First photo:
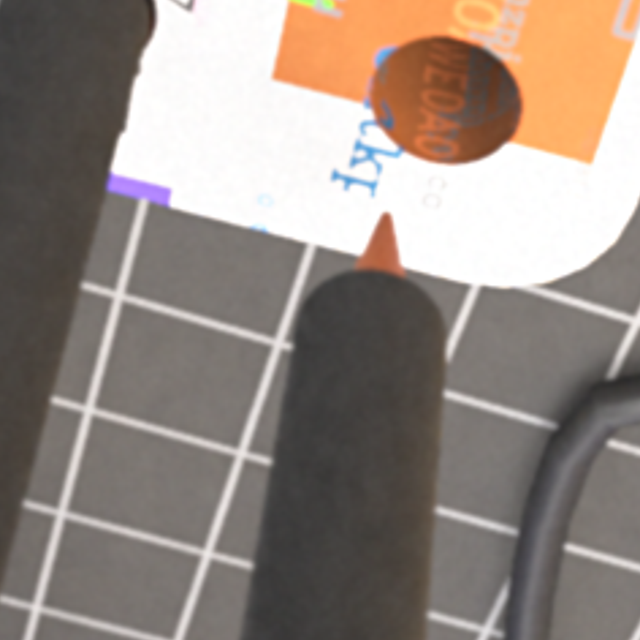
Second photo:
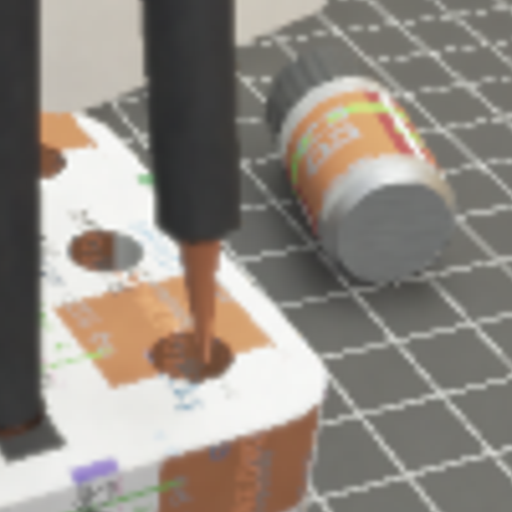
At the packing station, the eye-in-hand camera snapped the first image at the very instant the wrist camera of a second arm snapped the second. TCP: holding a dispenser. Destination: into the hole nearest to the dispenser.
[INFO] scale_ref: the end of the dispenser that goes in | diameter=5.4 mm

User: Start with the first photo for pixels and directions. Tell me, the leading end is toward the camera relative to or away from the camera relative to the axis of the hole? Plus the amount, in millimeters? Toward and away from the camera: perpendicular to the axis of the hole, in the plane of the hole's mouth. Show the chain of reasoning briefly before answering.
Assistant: The first photo: leading end at [386, 217], hole at [446, 102]
The second photo: leading end at [204, 360], hole at [192, 356]
Let g be the gap along the axis, d the offset away from the first photo's camera, and s the offset to the right in the first photo
s ≈ -2.9 mm
In the first photo it looks 7.9 mm out along the axis: 0.59 g + 0.81 d + 0.01 s = 7.9
In the second photo it looks -0.3 mm out along the axis: 0.8 g - 0.49 d + 0.36 s = -0.3
Solving: g = 4.8 mm, d = 6.3 mm
So: Away, 6.3 mm

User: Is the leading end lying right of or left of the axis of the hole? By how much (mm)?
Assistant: Left, 2.9 mm

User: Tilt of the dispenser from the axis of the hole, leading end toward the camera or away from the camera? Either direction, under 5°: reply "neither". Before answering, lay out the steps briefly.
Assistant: Leading end at [386, 217]
30 mm back along its center line: [357, 450]
If it were straight, that would be at [338, 536]
The difference has a component of 79.0 px toward the camera
At about 12.1 px/mm, that's 79.0 / 12.1 = 6.5 mm
Its back end leans asin(6.5 / 30) = 13° that way, so its leading end points away from the camera
So: Away

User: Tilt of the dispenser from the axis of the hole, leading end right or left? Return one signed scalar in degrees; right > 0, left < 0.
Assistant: -1
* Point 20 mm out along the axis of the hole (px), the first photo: [419, 299]
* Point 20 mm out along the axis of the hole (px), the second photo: [203, 213]
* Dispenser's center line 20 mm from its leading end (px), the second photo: [196, 193]
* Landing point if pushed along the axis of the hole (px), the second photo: [202, 393]
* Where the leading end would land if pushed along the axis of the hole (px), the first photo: [393, 173]
